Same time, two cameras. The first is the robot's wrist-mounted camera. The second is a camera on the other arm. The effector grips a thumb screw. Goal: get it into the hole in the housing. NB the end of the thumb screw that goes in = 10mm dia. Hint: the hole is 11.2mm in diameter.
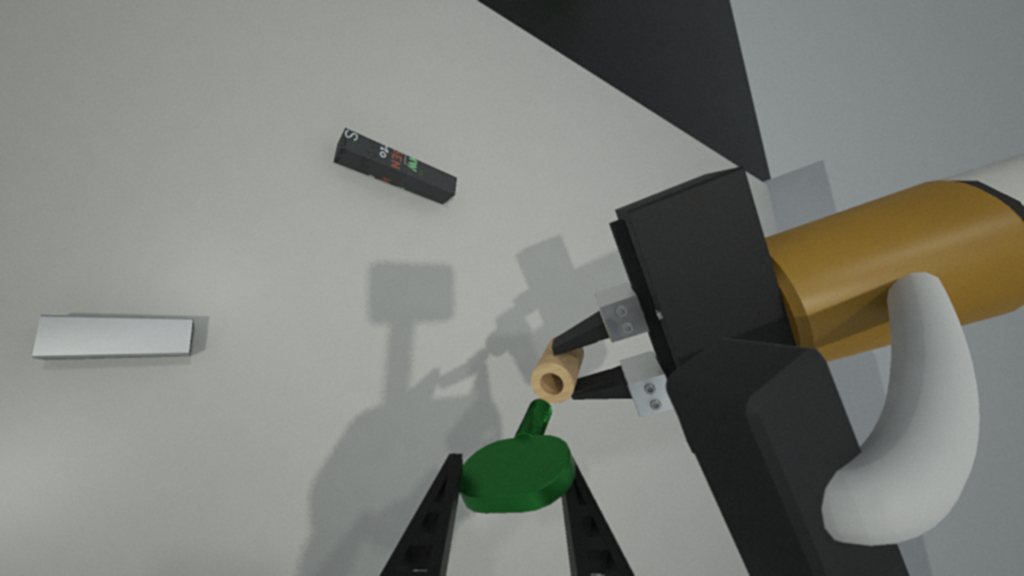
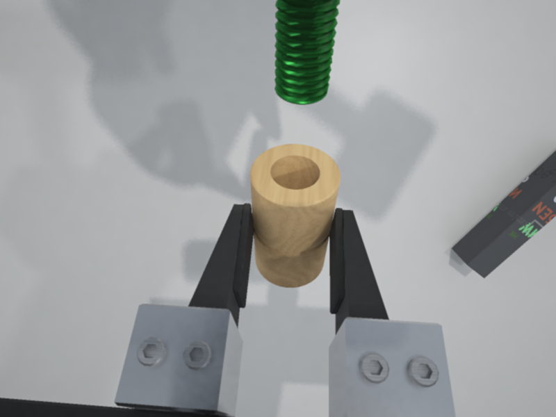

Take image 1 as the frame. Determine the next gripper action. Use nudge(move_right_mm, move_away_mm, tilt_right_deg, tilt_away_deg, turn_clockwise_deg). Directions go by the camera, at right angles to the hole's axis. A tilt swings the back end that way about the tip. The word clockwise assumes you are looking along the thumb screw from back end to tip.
nudge(0.1, 0.1, 0, 0, 0)
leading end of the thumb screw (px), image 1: x=540, y=408
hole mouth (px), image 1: x=551, y=384
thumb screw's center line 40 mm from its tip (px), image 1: x=510, y=480
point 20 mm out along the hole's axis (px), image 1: x=541, y=408
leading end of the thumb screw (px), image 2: x=301, y=90
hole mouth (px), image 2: x=295, y=171
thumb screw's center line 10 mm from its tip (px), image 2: x=305, y=36
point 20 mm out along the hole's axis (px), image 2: x=300, y=92
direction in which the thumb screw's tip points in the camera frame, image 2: [0.00, 0.65, 0.76]
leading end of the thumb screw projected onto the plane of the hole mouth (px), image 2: x=295, y=171
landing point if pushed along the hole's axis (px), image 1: x=551, y=383
